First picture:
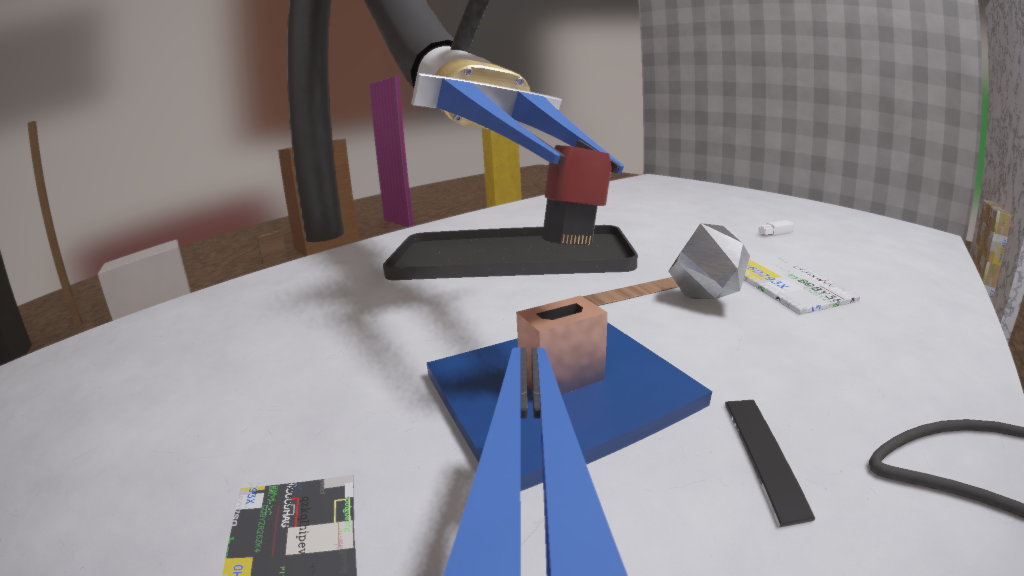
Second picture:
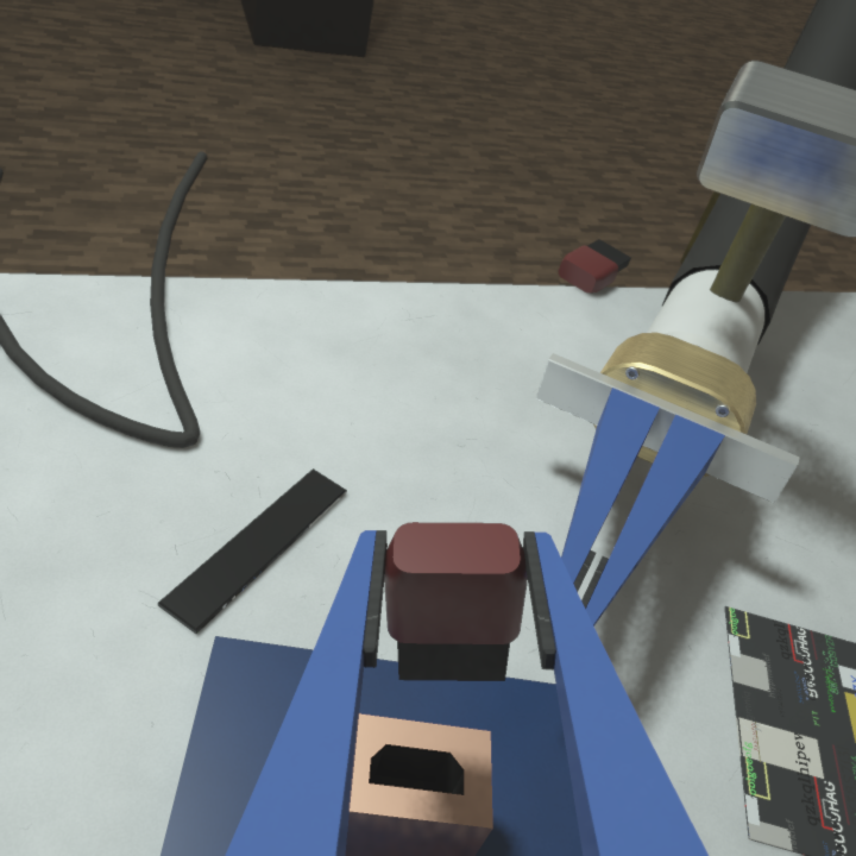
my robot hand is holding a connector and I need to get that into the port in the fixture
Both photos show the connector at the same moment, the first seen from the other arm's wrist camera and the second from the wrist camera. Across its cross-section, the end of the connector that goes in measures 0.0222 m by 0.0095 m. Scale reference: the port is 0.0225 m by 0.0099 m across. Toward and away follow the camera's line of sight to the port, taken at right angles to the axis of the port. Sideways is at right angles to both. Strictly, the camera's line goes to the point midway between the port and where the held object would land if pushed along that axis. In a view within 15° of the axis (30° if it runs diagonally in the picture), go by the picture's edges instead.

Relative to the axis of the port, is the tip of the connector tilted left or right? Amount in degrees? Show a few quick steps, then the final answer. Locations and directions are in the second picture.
Tip at [451, 660]
30 mm back along its center line: [455, 578]
If it were straight, that would be at [487, 577]
The difference has a component of 29.2 px left
At about 5.36 px/mm, that's 29.2 / 5.36 = 5.4 mm
Its upper end leans asin(5.4 / 30) = 10° that way, so its tip points right
So: right, 10°
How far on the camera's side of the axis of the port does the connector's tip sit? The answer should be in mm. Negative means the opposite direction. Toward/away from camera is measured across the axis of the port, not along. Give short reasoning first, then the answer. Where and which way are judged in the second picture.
The second picture: tip at [451, 660], port at [417, 768]
The first picture: tip at [569, 242], port at [561, 312]
Let g be the gap along the axis, d the offset away from the second picture's camera, and s the offset to the right in the second picture
s ≈ -2.6 mm
In the second picture it looks 22.2 mm out along the axis: 0.45 g + 0.89 d + 0.01 s = 22.2
In the first picture it looks 29.2 mm out along the axis: 0.9 g - 0.43 d - 0.08 s = 29.2
Solving: g = 35.6 mm, d = 7.0 mm
So: -7.0
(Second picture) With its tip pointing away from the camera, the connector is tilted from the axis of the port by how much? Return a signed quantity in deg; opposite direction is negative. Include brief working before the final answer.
Tip at [451, 660]
30 mm back along its center line: [455, 578]
If it were straight, that would be at [487, 577]
The difference has a component of 12.2 px towards the camera
At about 4.17 px/mm, that's 12.2 / 4.17 = 2.9 mm
Its upper end leans asin(2.9 / 30) = 6° that way, so its tip points away from the camera
So: +6
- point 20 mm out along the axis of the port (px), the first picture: [561, 271]
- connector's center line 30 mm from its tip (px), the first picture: [579, 171]
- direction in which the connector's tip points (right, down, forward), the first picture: [-0.12, 0.95, 0.28]
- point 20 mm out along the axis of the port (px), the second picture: [435, 728]
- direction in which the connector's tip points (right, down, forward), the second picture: [0.00, 0.71, 0.70]
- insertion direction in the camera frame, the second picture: [-0.20, 0.71, 0.67]
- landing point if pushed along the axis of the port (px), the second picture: [418, 738]
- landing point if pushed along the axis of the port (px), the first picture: [570, 318]
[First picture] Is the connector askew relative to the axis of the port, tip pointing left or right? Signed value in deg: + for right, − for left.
-9
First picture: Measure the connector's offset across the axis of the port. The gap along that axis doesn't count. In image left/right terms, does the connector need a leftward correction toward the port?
Yes
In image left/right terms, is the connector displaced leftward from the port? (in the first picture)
No
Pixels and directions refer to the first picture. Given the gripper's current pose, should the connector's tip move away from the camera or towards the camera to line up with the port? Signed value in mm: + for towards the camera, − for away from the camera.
-6.4
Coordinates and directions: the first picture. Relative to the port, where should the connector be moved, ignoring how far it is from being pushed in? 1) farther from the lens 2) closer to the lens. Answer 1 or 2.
1
